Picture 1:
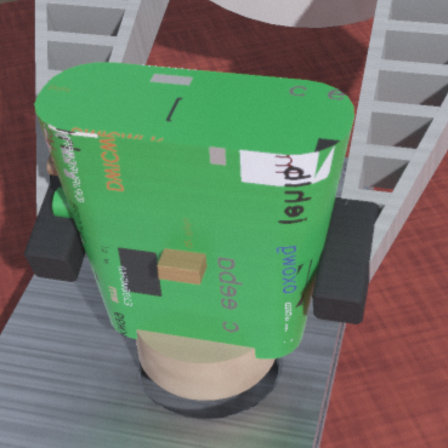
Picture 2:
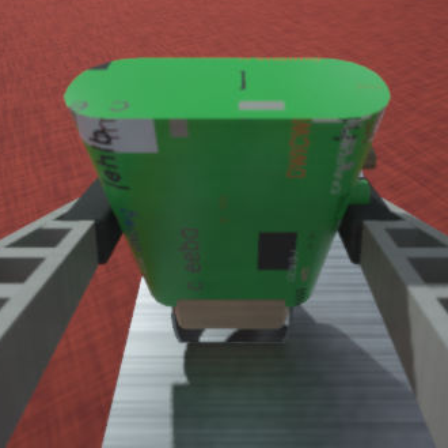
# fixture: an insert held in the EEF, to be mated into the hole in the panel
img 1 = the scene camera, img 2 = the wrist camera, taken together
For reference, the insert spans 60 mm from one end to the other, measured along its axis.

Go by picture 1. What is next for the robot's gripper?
It's lined up and straight, so push it straight in.
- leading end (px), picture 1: (207, 349)
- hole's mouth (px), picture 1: (208, 360)
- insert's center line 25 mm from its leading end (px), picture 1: (201, 259)
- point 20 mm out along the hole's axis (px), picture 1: (203, 291)
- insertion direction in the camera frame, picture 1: [0.06, 0.75, 0.65]
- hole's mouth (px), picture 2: (232, 307)
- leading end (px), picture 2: (232, 298)
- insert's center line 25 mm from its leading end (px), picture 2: (230, 228)
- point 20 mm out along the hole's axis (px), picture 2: (231, 254)
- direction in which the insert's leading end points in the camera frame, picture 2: [0.00, 0.84, 0.54]
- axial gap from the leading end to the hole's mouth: 4 mm
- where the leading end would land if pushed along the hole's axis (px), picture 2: (232, 307)
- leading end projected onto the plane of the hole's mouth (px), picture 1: (208, 360)
